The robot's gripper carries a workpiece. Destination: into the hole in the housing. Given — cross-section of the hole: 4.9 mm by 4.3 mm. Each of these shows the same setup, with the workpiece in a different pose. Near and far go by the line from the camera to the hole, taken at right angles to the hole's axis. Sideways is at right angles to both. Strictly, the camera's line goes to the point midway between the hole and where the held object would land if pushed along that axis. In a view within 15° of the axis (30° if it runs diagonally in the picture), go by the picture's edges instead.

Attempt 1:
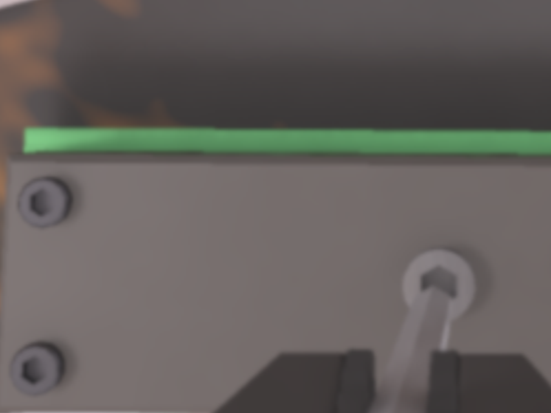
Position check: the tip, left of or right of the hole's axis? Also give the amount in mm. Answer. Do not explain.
0 mm

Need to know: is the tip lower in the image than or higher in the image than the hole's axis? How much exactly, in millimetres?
0 mm

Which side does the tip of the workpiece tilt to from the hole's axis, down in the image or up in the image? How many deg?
0°

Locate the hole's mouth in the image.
(438, 286)

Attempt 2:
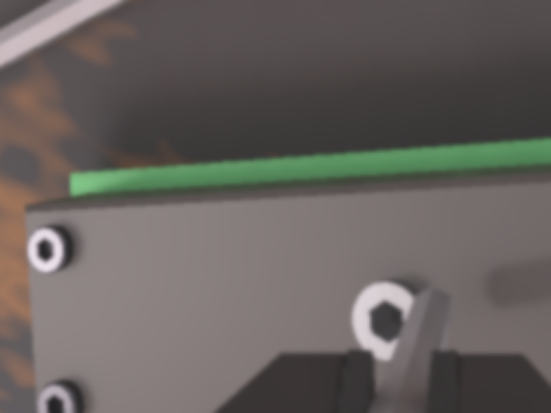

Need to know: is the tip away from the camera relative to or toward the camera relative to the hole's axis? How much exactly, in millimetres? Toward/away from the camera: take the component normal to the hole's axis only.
Toward, 7 mm

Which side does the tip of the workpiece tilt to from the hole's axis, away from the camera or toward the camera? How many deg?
Away, 20°

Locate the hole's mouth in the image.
(386, 321)

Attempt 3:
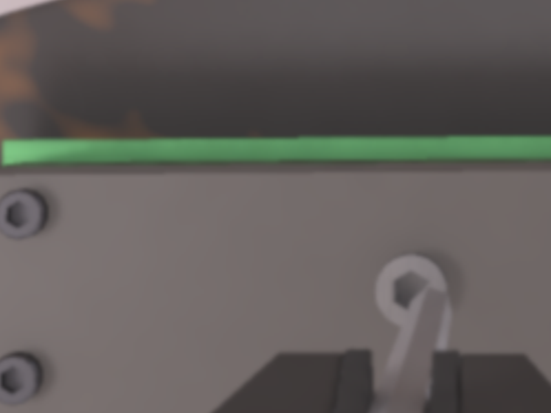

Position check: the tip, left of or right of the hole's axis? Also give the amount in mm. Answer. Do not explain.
Right, 3 mm

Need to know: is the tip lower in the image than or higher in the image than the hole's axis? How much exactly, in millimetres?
Higher, 1 mm

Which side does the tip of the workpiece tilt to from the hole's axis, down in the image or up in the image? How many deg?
0°

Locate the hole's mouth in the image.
(410, 291)

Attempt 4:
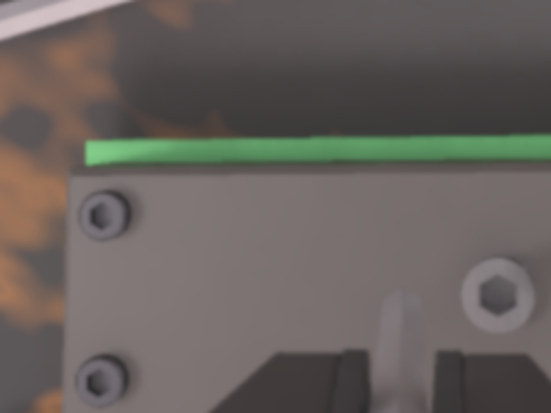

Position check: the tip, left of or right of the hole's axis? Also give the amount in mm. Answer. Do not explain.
Left, 9 mm

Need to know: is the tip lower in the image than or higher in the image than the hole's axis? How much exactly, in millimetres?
Higher, 1 mm

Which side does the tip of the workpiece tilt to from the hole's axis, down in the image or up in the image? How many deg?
Down, 1°

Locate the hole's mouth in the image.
(498, 295)

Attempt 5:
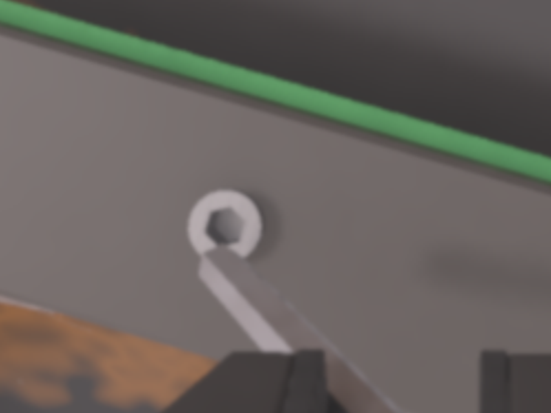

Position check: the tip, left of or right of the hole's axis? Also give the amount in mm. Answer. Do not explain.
Right, 3 mm

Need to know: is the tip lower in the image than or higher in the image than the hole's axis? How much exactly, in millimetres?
Lower, 2 mm

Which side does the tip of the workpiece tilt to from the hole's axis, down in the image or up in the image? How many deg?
Up, 7°

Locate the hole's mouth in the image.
(224, 226)

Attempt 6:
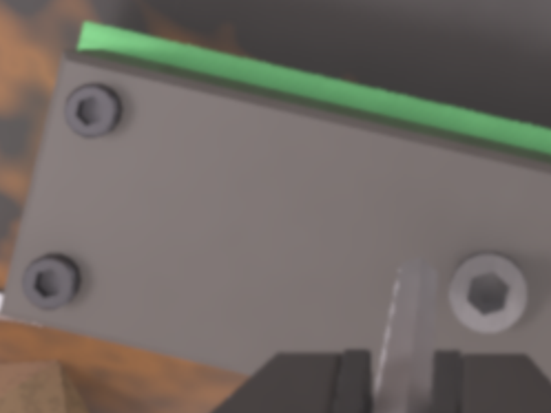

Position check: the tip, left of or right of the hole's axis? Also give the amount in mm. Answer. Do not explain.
Left, 7 mm

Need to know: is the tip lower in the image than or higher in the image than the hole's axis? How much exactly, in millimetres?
Higher, 2 mm

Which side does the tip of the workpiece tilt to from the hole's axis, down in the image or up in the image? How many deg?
Up, 1°

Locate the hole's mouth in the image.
(488, 293)

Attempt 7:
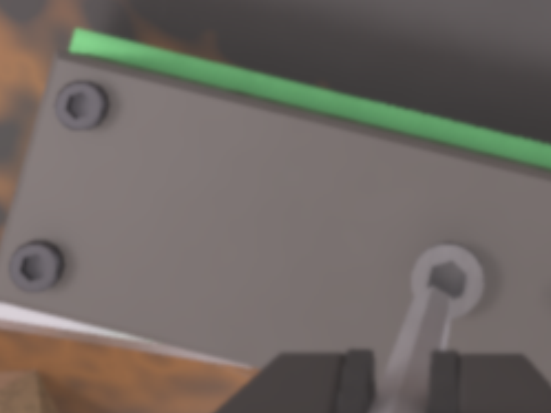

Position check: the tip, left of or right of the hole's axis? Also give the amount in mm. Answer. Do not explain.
Left, 1 mm

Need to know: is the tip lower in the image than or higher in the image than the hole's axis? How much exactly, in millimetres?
Lower, 1 mm

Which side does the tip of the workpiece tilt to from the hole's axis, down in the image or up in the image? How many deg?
0°

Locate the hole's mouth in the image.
(447, 281)

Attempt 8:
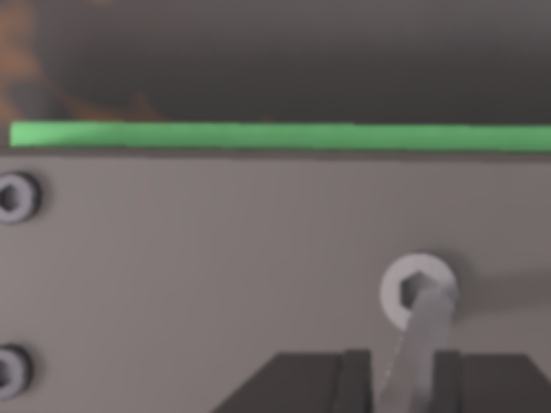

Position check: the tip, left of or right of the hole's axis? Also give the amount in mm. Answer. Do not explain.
Right, 2 mm

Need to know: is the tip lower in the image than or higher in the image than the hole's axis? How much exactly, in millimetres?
Lower, 1 mm

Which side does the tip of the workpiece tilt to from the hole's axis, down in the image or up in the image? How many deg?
0°

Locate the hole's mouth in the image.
(419, 293)
